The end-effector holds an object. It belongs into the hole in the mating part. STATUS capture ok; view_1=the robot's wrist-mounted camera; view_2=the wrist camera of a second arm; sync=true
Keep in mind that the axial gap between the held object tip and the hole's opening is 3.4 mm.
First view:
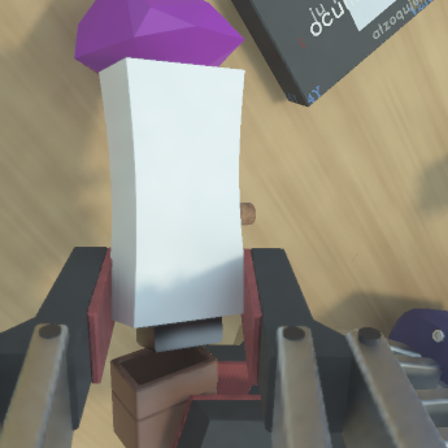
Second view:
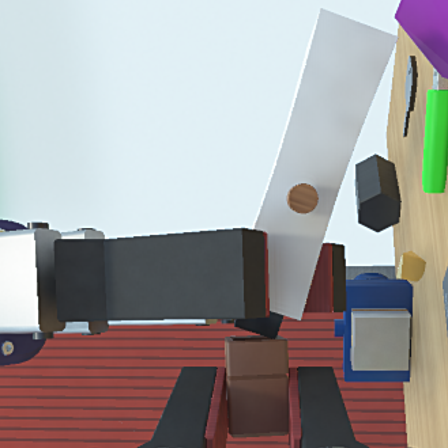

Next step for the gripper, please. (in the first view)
Tilt the object's back end 22° closer to the camera, pivoting on its tip. Twist it 2° counterclockwise, as seen from its back end. Shift the object 0.004 m left and 0.002 m closer to the camera. Then push it straight in.
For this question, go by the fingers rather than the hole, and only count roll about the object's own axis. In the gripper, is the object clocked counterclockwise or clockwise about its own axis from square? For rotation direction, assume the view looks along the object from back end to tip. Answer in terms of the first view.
counterclockwise
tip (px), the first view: (179, 343)
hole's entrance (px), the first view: (164, 359)
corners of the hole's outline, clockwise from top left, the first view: (119, 361), (185, 337), (208, 358), (139, 384)
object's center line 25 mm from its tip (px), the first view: (177, 248)
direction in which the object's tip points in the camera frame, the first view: [0.03, 1.00, 0.02]
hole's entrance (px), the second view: (254, 337)
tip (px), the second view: (254, 325)
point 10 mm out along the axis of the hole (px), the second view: (252, 299)
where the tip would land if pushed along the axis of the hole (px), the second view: (254, 338)
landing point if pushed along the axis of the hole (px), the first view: (179, 354)
